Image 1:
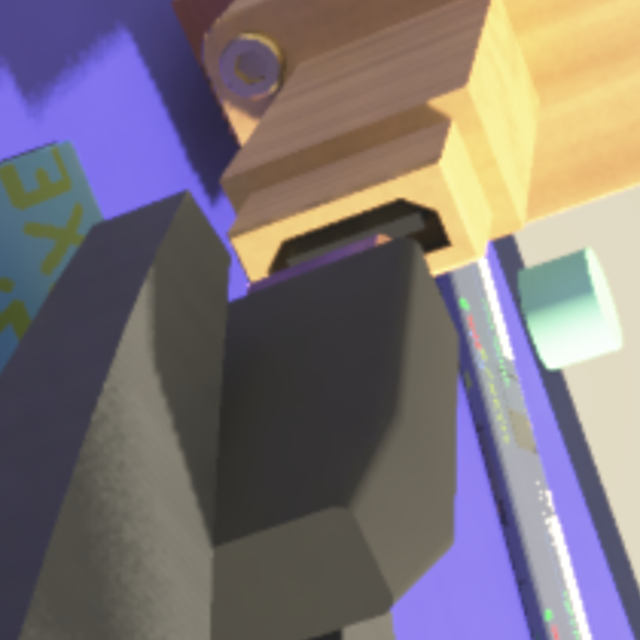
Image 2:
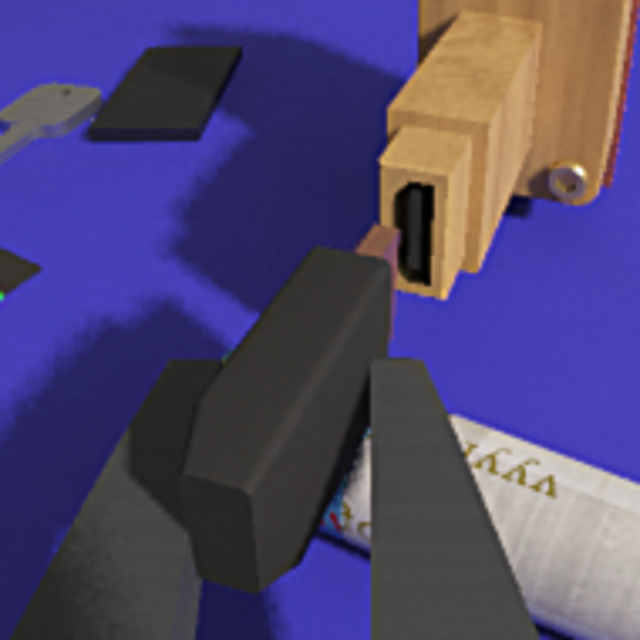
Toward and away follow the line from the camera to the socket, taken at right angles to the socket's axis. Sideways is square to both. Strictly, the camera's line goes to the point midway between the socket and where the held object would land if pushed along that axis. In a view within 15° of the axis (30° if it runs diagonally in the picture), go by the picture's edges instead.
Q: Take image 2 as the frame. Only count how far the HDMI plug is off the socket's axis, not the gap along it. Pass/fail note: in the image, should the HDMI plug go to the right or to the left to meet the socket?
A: To the right

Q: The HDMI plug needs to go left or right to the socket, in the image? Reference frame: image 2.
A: Right

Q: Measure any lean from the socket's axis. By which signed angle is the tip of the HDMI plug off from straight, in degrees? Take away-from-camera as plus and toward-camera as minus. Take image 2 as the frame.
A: +4°

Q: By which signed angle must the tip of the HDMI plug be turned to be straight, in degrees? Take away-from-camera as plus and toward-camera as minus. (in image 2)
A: -4°

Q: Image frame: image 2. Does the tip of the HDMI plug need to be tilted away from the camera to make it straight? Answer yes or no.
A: no
